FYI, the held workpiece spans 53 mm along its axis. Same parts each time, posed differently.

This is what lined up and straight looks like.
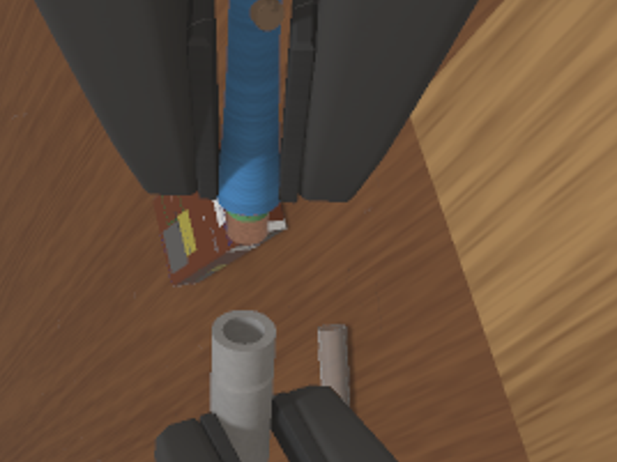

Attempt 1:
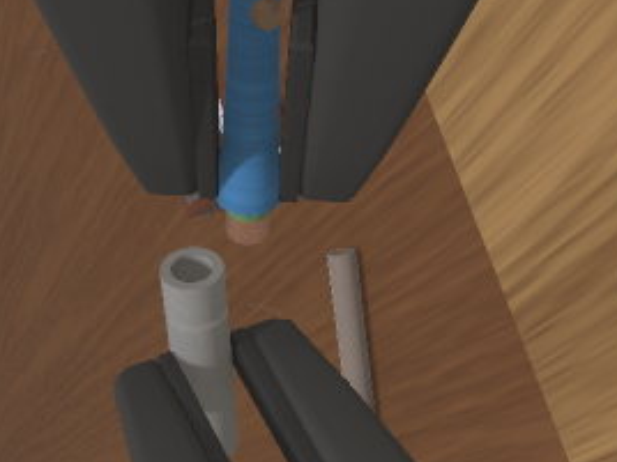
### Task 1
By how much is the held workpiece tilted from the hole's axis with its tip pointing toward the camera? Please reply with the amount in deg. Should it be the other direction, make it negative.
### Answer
3
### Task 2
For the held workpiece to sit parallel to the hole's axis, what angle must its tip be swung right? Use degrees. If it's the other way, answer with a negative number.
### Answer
5
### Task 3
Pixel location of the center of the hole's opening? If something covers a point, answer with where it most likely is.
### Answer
(191, 268)
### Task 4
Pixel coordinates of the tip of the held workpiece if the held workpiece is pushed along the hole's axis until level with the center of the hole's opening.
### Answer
(250, 287)
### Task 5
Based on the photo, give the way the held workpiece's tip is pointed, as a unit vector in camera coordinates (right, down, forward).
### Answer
[-0.03, 0.71, 0.70]

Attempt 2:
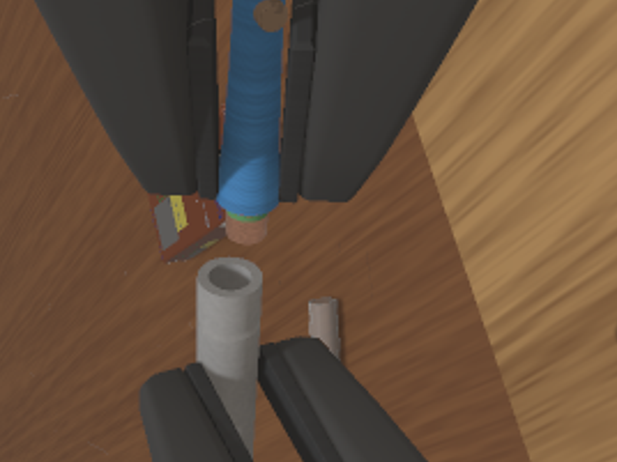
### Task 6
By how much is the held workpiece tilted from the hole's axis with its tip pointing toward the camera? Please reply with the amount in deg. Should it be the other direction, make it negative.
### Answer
0
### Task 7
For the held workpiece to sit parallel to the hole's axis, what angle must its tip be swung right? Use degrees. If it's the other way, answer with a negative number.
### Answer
1
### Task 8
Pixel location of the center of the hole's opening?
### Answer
(230, 276)
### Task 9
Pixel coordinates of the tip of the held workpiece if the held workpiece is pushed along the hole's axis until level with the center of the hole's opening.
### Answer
(243, 290)
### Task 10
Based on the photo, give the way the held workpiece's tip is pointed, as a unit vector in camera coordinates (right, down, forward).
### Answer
[-0.05, 0.71, 0.70]

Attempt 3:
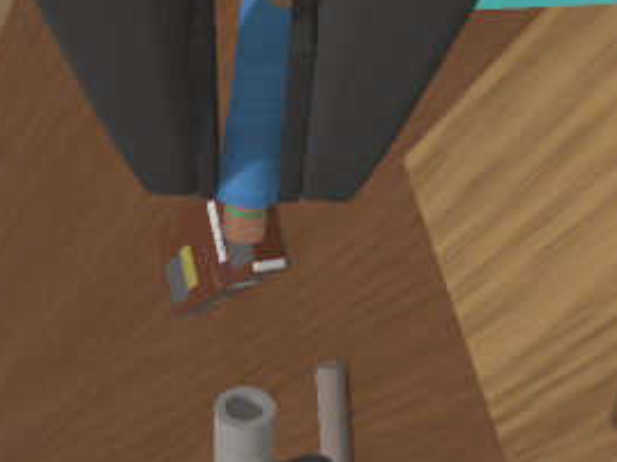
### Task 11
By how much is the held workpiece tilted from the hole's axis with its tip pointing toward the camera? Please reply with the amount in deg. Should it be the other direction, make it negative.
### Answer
11
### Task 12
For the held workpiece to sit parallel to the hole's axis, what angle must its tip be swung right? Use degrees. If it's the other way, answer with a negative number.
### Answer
4
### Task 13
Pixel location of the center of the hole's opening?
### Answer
(244, 407)
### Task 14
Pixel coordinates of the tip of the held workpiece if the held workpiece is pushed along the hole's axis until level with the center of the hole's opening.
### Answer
(237, 412)
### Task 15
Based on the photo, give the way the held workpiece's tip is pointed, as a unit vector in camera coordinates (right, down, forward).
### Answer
[-0.10, 0.83, 0.56]

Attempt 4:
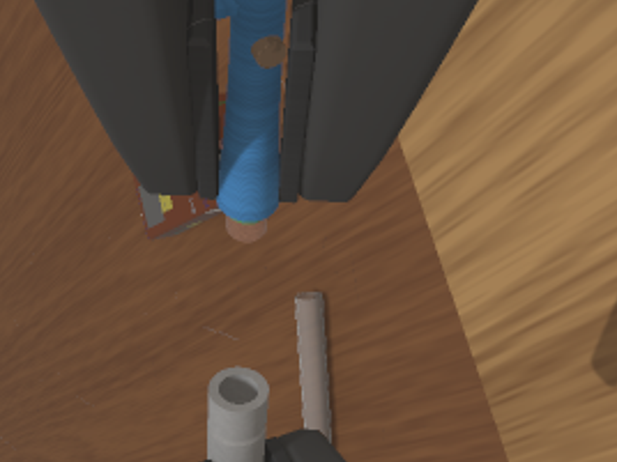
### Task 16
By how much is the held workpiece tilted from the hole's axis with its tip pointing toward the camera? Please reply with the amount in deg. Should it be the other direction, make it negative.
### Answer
-7
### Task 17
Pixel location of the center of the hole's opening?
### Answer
(238, 389)
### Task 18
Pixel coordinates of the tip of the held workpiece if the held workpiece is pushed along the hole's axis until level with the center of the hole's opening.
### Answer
(239, 380)
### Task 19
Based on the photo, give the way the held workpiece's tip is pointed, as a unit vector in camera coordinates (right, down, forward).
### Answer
[-0.04, 0.55, 0.84]

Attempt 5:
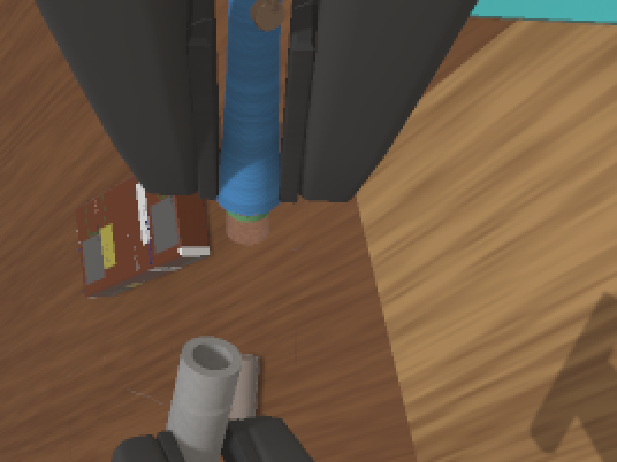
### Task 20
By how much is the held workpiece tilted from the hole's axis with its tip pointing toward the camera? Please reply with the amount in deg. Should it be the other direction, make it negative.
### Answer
-2
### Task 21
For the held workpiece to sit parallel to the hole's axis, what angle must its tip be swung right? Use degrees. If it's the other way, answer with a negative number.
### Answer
-9
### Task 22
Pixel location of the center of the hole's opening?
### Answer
(212, 356)
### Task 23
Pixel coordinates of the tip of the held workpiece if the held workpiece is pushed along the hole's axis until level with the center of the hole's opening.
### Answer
(214, 376)
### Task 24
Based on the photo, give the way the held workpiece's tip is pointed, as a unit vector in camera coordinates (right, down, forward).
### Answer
[-0.03, 0.71, 0.70]
